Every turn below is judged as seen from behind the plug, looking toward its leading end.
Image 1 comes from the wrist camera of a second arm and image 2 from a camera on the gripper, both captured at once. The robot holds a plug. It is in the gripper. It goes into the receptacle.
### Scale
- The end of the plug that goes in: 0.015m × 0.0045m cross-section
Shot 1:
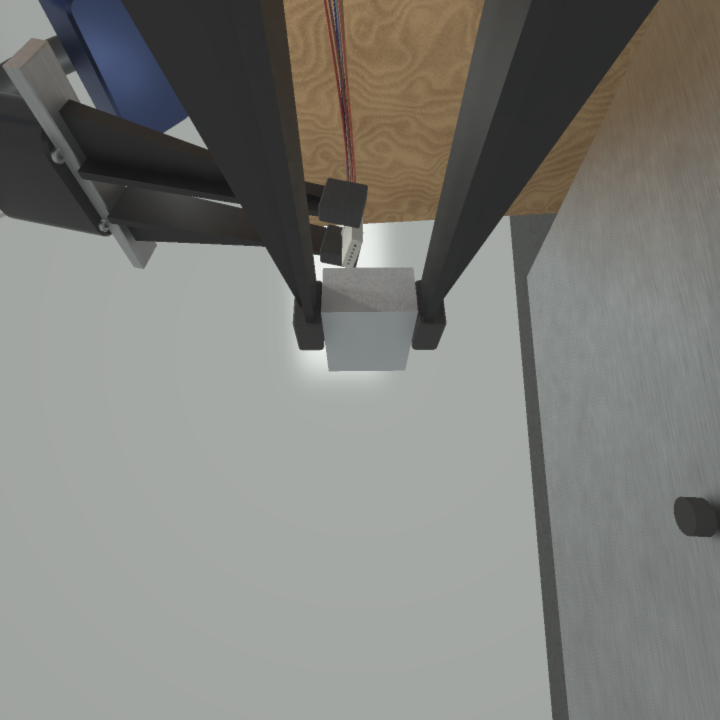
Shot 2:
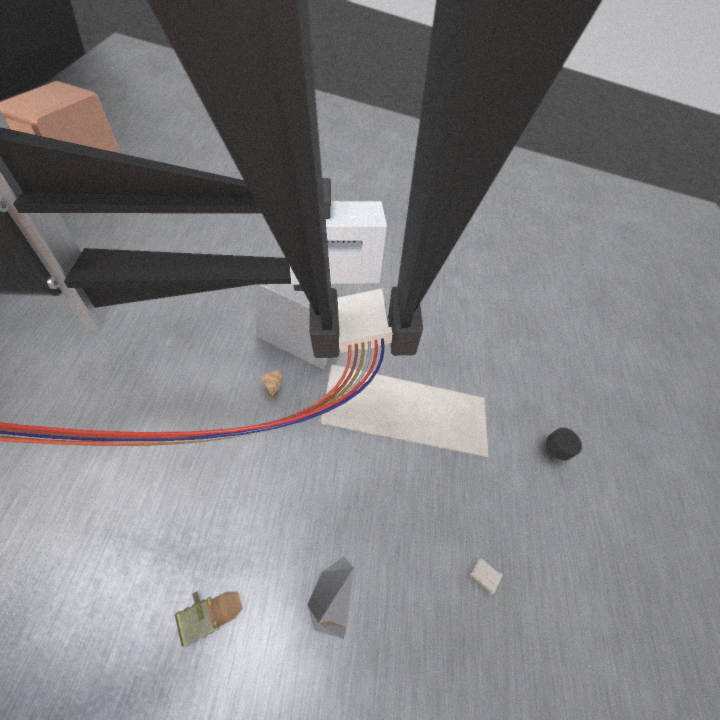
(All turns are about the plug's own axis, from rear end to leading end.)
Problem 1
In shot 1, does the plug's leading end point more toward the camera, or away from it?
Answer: Toward
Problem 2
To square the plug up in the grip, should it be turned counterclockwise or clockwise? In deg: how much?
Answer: Clockwise, 11.7°
